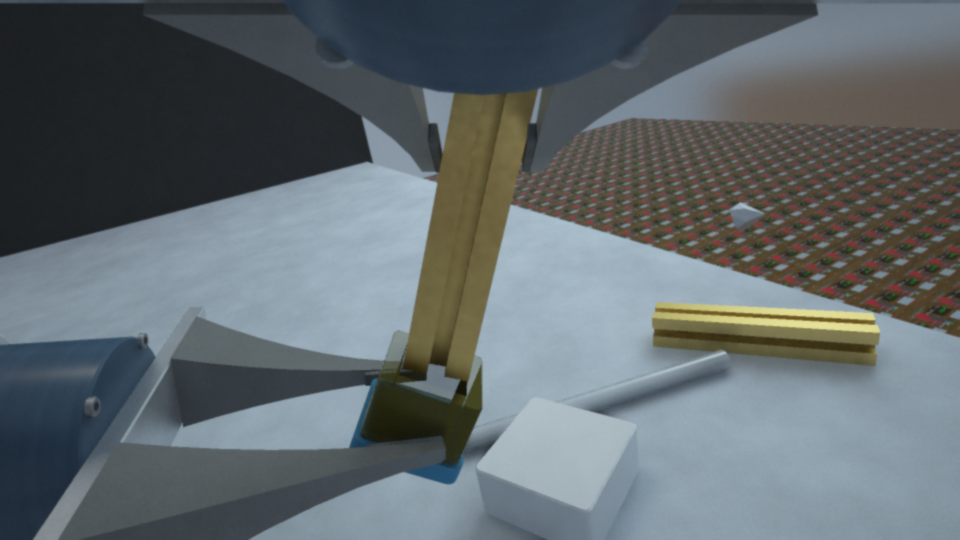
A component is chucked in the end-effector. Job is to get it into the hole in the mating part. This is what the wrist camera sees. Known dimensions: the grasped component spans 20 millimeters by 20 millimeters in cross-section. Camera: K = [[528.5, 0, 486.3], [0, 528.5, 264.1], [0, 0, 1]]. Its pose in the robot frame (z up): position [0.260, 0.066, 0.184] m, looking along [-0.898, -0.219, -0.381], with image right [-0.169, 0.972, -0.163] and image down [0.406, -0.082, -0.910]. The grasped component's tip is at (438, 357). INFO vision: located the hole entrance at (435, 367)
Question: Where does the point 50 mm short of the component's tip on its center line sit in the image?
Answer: (470, 207)

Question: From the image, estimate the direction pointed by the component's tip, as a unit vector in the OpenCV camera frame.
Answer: [-0.21, 0.91, 0.34]

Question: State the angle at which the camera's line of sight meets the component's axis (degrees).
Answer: 59°

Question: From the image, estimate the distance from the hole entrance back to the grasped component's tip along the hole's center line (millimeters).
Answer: 1.7 mm

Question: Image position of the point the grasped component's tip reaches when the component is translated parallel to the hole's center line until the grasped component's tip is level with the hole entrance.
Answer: (436, 362)

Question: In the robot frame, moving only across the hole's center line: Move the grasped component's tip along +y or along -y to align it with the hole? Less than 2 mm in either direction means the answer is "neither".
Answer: neither

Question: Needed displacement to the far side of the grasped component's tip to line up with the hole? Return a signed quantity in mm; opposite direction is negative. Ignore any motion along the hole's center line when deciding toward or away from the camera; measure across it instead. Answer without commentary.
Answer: -2.8

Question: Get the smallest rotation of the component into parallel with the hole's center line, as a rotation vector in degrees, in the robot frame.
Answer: [-8, -2, 0]

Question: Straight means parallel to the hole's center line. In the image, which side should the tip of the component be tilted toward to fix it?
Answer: Left

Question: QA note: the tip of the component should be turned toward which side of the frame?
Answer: Left

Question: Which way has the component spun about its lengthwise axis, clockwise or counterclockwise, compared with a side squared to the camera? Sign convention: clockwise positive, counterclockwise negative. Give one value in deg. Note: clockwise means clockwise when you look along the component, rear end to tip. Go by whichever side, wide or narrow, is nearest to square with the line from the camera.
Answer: -1

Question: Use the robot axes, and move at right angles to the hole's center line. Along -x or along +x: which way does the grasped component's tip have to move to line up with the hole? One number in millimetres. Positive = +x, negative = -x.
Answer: 2.8

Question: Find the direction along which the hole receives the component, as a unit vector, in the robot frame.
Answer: [0.13, -0.49, -0.86]
